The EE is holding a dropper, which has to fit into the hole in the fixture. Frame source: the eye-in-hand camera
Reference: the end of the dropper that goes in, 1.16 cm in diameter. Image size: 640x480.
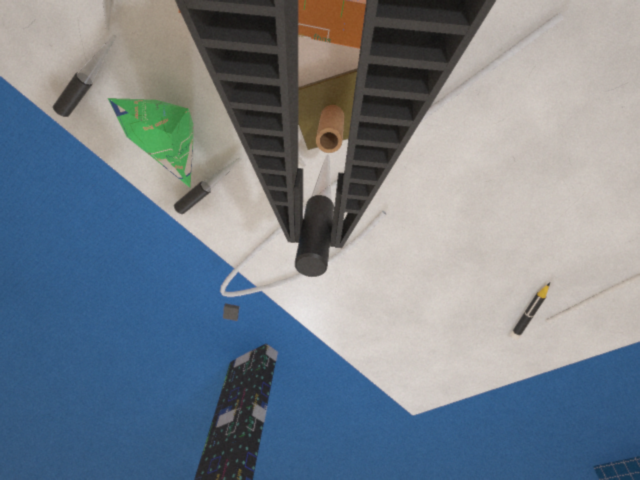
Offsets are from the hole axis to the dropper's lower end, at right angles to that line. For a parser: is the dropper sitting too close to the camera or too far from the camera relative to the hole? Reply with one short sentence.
It is too close to the camera.
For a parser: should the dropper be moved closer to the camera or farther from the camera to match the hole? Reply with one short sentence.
It should be moved farther from the camera.
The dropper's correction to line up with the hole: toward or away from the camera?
Away
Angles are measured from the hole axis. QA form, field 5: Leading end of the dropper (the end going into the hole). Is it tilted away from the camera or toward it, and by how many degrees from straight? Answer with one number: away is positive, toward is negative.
-4.0°
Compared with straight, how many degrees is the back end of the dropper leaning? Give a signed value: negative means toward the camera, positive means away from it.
+4.0°
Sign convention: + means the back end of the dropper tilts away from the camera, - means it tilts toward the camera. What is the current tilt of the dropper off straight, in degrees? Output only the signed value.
+4.0
